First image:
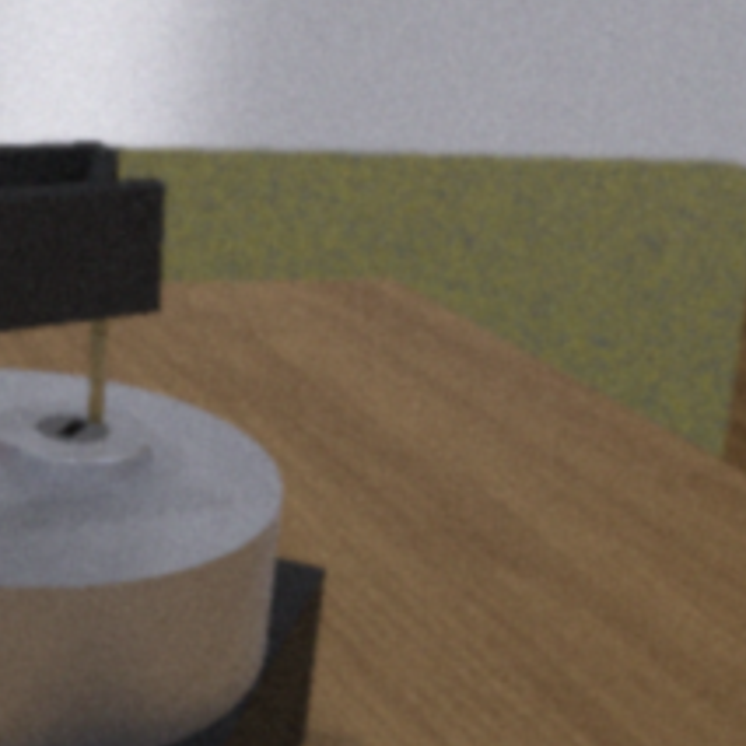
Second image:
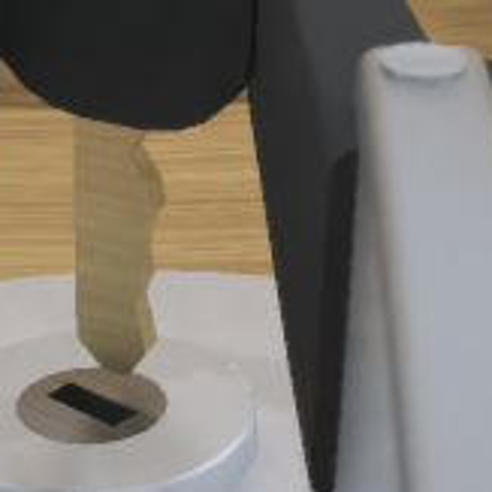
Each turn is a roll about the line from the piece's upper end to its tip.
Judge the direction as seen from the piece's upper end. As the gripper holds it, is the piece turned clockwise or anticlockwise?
clockwise
